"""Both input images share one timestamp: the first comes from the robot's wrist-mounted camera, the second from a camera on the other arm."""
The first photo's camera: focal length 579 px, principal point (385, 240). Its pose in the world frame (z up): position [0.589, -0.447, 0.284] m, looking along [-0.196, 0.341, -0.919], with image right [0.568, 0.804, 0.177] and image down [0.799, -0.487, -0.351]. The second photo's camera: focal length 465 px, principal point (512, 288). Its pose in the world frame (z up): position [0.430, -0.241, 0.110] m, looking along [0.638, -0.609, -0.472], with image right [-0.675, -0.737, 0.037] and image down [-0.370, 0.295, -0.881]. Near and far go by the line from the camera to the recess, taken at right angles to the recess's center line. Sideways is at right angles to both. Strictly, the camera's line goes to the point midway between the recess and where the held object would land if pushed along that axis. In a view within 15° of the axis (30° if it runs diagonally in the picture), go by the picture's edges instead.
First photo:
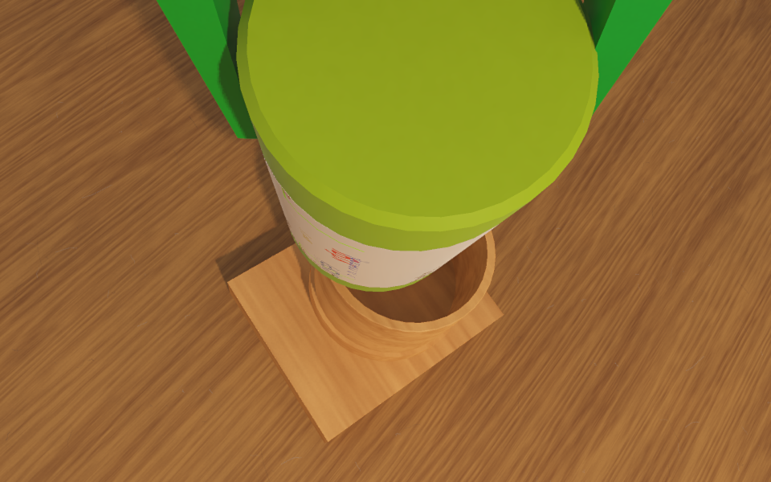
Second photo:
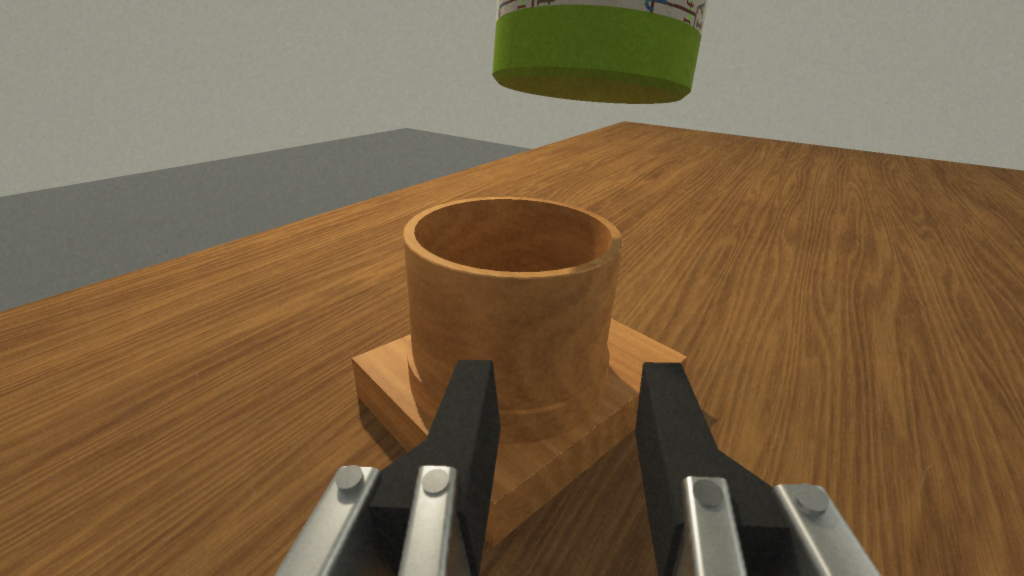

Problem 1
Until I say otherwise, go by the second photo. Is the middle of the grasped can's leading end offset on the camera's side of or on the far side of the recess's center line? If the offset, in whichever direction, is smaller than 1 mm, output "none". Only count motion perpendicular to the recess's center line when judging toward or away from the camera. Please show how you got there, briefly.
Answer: The second photo: bottom at (588, 91), recess at (513, 228)
The first photo: bottom at (375, 203), recess at (410, 243)
Let g be the gap along the axis, d the offset away from the second photo's camera, and s the offset to the right in the second photo
s ≈ 22.2 mm
In the second photo it looks 45.9 mm out along the axis: 0.93 g + 0.36 d - 0.02 s = 45.9
In the first photo it looks 5.5 mm out along the axis: 0.41 g - 0.87 d - 0.29 s = 5.5
Solving: g = 46.6 mm, d = 8.3 mm
So: Far side
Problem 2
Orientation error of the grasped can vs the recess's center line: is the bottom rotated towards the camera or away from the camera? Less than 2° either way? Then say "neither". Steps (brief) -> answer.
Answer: If it were straight, the grasped can would be seen about 85° from end-on
It's seen about 97° from end-on
Its top leans 97 - 85 = 12° away from the camera, so its bottom points towards the camera
So: Towards
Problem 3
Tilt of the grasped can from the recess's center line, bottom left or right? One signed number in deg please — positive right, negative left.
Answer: -2
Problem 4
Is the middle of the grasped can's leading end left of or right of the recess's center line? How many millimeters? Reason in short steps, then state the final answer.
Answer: Bottom at (588, 91), recess at (513, 228)
Gap along the axis ≈ 46.6 mm
Pushed straight in, it lands at (574, 225)
Its miss has a component of 60.0 px right
Scale that way ≈ 2.7 px/mm
Offset = 60.0 / 2.7 = 22.2 mm
So: Right, 22.2 mm
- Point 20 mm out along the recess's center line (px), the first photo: (421, 227)
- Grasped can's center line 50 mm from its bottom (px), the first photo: (389, 160)
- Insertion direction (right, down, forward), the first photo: [-0.18, 0.35, 0.92]
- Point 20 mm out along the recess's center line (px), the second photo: (515, 174)
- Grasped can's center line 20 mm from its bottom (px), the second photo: (597, 24)
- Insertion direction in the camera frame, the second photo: [-0.04, 0.88, 0.47]
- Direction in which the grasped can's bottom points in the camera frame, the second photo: [-0.10, 0.95, 0.29]
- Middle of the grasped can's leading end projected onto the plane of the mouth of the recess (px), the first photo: (358, 247)
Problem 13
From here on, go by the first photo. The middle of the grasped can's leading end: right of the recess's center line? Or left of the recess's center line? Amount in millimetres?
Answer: Left, 19.8 mm
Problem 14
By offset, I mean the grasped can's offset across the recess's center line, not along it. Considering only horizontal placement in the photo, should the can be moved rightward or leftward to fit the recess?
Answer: It should be moved rightward.
